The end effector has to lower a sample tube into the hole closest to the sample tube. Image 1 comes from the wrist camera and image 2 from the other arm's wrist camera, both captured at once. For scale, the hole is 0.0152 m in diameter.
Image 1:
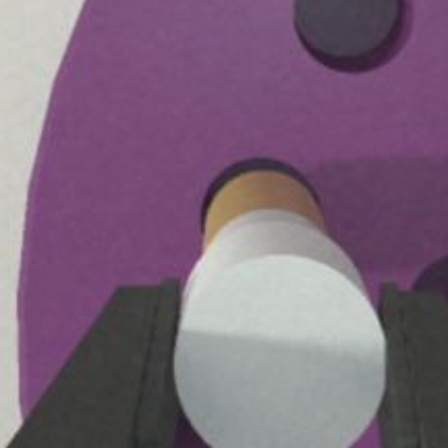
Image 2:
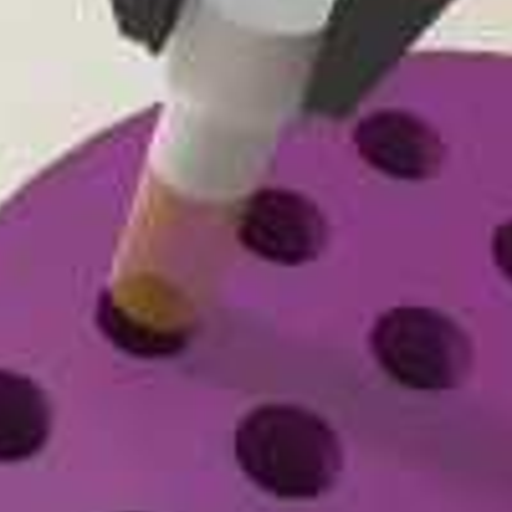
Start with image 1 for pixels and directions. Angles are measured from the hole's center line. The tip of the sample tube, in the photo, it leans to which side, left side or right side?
left
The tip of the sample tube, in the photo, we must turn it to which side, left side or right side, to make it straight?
right
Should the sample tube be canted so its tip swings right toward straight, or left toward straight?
Right
